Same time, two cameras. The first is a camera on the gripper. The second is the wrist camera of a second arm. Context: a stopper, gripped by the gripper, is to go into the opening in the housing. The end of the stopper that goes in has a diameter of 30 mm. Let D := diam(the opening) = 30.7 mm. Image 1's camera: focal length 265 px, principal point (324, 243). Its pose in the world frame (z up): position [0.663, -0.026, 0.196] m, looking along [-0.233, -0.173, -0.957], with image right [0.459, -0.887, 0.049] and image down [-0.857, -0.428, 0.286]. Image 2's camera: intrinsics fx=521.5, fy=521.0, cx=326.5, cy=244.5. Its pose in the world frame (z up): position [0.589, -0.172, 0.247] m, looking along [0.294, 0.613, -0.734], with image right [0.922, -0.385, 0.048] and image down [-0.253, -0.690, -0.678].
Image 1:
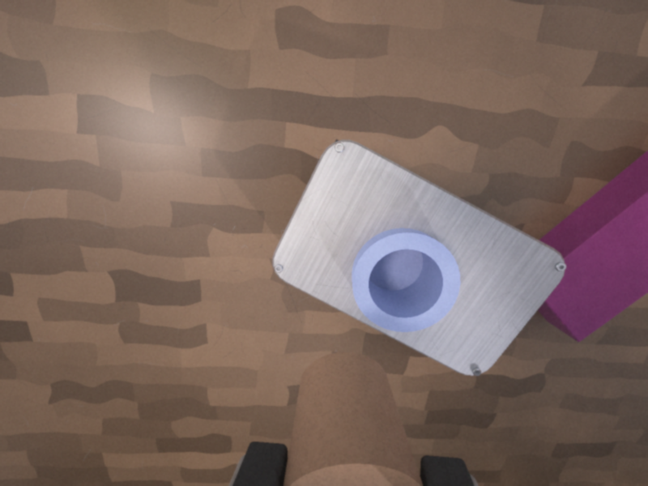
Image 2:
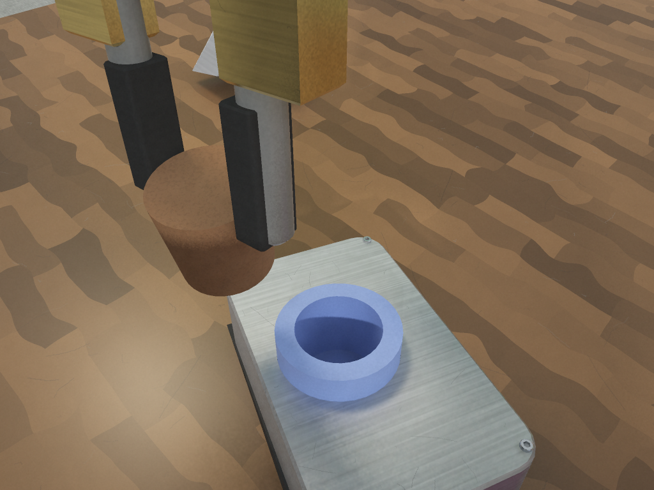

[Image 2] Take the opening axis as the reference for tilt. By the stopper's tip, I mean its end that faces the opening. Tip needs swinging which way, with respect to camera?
Toward the camera.
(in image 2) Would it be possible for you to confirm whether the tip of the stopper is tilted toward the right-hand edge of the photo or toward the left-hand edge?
It is tilted toward the right-hand edge.
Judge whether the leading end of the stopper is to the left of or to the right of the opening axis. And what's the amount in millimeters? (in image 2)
33.5 mm left
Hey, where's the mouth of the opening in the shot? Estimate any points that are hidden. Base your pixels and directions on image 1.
(405, 284)
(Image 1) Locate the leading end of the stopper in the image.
(344, 385)
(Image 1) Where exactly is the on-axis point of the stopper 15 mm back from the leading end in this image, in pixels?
(347, 434)
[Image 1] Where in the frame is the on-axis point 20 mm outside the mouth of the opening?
(417, 305)
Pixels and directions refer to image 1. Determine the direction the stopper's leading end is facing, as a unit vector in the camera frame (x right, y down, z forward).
[0.00, -0.38, 0.92]
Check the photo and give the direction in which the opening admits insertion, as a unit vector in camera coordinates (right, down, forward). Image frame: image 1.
[0.09, -0.22, 0.97]
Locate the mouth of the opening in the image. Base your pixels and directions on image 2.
(338, 327)
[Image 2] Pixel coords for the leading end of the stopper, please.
(228, 257)
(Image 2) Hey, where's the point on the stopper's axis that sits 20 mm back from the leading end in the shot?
(213, 212)
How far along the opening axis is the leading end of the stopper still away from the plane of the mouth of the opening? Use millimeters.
33.3 mm
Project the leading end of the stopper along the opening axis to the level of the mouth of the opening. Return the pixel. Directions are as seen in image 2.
(241, 331)
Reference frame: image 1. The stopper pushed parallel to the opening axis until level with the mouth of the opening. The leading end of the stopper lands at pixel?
(345, 330)
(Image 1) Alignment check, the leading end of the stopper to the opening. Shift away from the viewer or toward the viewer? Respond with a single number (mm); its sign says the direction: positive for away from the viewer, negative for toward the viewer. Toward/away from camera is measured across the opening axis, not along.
-16.2
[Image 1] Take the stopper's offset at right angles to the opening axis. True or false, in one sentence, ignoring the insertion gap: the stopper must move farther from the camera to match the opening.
False, it must not move farther from the camera.
